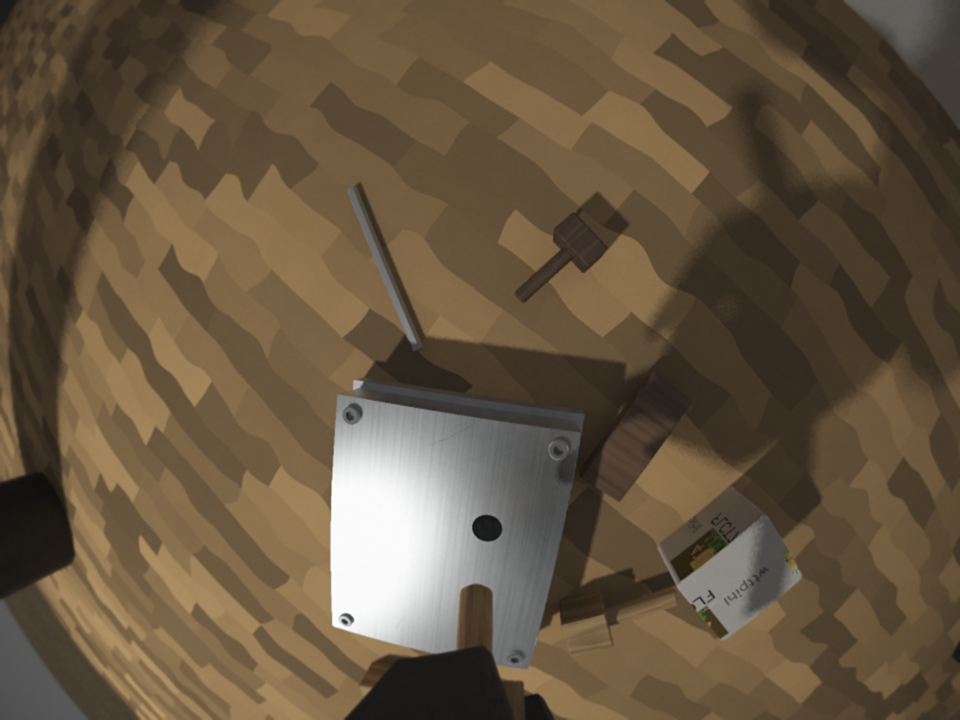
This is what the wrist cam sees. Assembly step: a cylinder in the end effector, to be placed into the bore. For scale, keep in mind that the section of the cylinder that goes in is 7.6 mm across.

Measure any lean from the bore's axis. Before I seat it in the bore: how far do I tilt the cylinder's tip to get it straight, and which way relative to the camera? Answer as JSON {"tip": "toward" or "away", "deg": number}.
{"tip": "away", "deg": 18}
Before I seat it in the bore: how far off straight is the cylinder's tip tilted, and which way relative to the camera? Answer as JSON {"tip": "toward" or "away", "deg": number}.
{"tip": "toward", "deg": 18}
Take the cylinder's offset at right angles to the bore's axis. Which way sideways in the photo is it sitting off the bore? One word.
right
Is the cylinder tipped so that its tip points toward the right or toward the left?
Its tip points toward the left.
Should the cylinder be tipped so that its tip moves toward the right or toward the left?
Its tip should move toward the right.
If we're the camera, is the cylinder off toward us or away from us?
away from us
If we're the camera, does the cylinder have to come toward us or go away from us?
toward us
